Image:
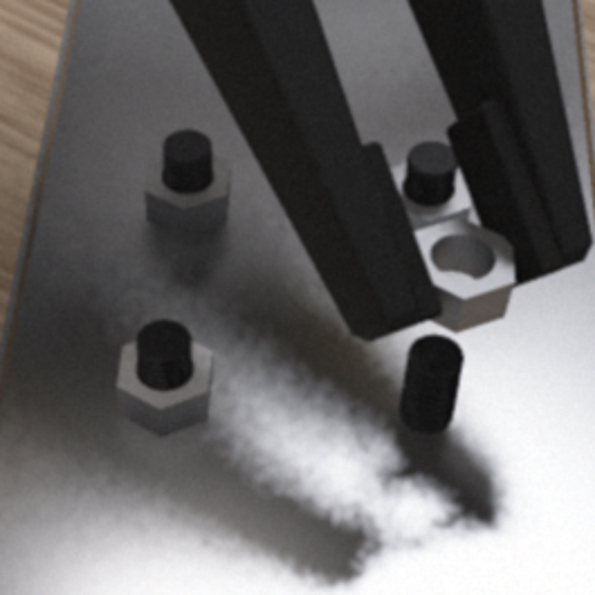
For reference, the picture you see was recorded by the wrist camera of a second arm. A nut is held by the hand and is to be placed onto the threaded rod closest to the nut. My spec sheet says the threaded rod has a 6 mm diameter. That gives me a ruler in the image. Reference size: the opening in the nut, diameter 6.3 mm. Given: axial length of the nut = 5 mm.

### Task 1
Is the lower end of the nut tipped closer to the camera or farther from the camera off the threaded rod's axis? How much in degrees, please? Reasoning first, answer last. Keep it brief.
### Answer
If it were straight, the nut would be seen about 43° from end-on
It's seen about 46° from end-on
Its tail end leans 46 - 43 = 3° farther from the camera, so its lower end points closer to the camera
So: 3° closer
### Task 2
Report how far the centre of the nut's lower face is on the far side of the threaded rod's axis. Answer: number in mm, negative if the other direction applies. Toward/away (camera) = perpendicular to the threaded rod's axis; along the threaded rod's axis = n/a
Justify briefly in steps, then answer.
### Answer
Lower end at (453, 294), threaded rod at (436, 353)
Gap along the axis ≈ 10.2 mm
Pushed straight on, it lands at (442, 362)
Its miss has a component of 7.4 px closer to the camera
Scale that way ≈ 7.36 px/mm
Offset = 7.4 / 7.36 = 1.0 mm
So: -1.0
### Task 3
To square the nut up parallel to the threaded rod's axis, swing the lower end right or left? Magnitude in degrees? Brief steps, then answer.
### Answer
Lower end at (453, 294)
10 mm back along its center line: (471, 219)
If it were straight, that would be at (466, 221)
The difference has a component of 4.9 px right
At about 10.92 px/mm, that's 4.9 / 10.92 = 0.4 mm
Its tail end leans asin(0.4 / 10) = 2° that way, so its lower end points left
So: 2° right
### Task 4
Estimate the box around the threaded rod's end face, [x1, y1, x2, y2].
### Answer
[408, 332, 464, 375]
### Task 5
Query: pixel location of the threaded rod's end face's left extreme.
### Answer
(408, 349)
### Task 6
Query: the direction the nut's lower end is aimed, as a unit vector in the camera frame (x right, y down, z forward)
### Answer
[-0.04, 0.64, 0.77]
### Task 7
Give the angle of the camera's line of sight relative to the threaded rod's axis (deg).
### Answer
41
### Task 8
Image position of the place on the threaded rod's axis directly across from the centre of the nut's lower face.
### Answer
(447, 286)
